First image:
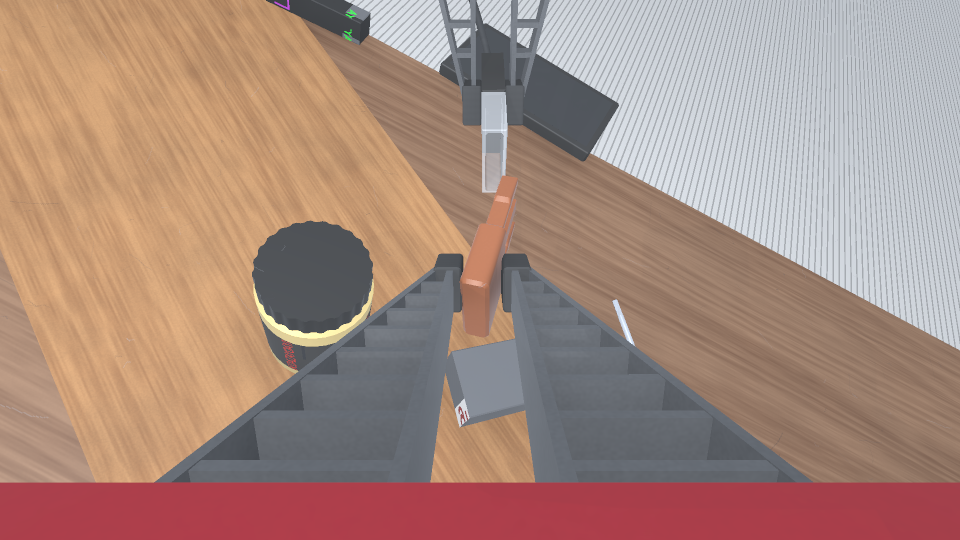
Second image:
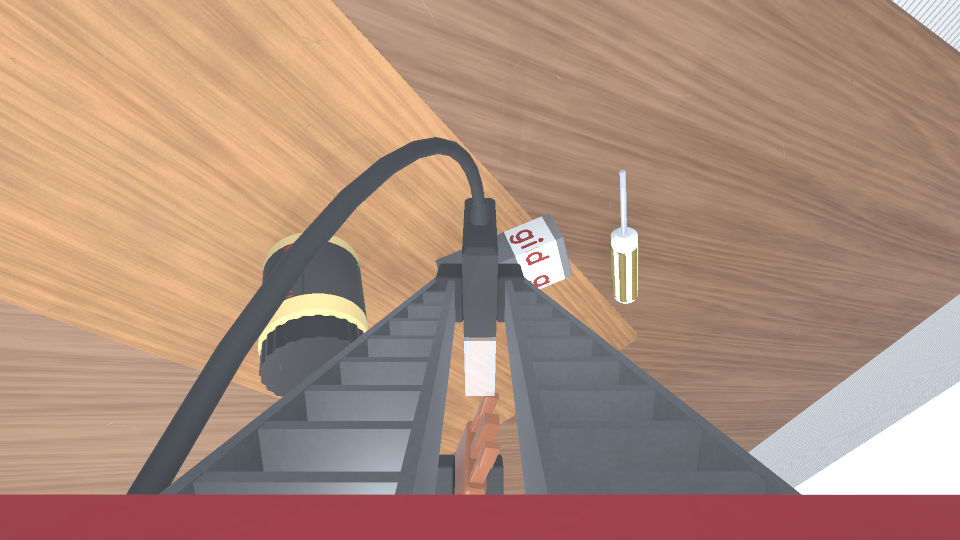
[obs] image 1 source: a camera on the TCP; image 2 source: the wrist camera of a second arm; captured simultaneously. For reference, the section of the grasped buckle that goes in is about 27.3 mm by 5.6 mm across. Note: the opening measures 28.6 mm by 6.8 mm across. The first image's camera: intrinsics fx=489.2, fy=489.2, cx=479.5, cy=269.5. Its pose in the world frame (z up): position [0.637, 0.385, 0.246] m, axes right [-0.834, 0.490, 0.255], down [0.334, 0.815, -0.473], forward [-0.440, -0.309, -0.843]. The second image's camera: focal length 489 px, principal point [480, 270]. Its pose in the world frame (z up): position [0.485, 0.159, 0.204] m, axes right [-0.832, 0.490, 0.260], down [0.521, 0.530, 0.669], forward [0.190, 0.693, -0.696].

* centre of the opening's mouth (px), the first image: [493, 163]
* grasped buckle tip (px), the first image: [508, 202]
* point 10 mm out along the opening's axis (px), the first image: [494, 181]
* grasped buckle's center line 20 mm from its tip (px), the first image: [495, 245]
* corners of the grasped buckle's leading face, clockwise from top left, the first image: [501, 175], [518, 177], [514, 226], [500, 223]
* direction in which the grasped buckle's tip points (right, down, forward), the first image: [0.25, -0.79, 0.56]
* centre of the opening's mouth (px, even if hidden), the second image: [480, 361]
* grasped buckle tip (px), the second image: [492, 418]
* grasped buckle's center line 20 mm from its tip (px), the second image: [479, 448]
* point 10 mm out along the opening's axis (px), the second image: [480, 381]
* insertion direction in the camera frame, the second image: [0.00, -0.82, -0.58]
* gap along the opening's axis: 26 mm
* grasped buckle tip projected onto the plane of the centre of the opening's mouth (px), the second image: [493, 370]
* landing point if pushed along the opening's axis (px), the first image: [506, 155]
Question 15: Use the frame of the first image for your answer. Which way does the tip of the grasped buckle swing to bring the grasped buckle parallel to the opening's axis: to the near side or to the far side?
far side
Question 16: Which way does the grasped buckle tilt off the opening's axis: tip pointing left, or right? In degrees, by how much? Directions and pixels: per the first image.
15° right
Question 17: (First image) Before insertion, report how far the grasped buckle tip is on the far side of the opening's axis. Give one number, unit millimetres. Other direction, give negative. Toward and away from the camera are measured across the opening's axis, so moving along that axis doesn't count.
-4
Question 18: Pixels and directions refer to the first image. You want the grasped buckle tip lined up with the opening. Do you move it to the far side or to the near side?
far side
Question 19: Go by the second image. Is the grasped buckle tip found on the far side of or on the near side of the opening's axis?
near side
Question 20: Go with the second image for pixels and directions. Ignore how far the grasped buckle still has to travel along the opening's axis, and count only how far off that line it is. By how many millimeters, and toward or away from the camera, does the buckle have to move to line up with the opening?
4 mm away from the camera.
